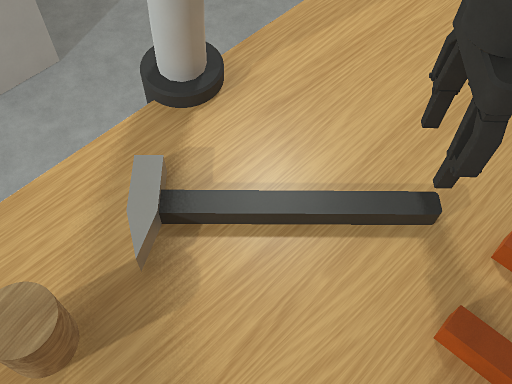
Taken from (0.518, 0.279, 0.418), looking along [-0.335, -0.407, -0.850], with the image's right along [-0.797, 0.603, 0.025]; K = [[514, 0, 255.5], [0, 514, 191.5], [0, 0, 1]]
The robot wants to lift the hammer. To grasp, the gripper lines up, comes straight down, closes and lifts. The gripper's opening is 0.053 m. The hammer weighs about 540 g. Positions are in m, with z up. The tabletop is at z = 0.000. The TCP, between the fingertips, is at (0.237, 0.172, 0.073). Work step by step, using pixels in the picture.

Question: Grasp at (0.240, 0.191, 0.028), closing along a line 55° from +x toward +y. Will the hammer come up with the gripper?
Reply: Open fingertips: (426, 173) and (439, 224)
Their height above the table: 0.028 m
Way in: clear.
Between the pads: nothing. They close 0.008 m short of it.
Answer: No
